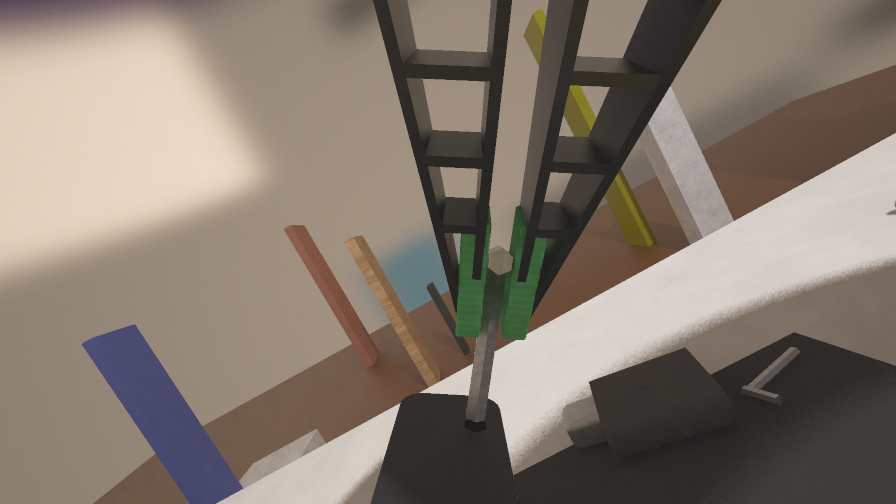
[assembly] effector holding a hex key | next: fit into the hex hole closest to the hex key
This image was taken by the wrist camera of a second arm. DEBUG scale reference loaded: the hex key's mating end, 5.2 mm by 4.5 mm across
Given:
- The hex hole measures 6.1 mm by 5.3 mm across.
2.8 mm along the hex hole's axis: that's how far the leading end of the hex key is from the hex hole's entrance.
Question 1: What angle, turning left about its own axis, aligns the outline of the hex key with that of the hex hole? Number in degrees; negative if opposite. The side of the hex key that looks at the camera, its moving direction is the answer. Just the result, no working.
-4

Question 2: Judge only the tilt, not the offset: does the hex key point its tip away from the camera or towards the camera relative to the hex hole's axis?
Towards

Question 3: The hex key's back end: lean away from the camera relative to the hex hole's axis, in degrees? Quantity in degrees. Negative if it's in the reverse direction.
3

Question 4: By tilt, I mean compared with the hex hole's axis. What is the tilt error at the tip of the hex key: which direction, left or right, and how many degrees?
Left, 4°

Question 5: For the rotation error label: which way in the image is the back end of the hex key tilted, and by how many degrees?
Right, 4°

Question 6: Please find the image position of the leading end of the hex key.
[475, 417]

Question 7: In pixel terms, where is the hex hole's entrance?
[475, 425]

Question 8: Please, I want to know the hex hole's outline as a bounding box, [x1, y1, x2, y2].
[464, 418, 486, 432]

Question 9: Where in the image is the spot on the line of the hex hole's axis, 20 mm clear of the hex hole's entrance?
[480, 347]

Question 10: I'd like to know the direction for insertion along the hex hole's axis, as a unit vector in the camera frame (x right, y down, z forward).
[-0.05, 0.99, 0.14]

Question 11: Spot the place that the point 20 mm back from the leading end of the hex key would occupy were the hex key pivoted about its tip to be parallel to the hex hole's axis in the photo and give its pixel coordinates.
[480, 337]

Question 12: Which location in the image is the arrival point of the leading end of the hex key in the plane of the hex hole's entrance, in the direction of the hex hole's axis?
[474, 428]
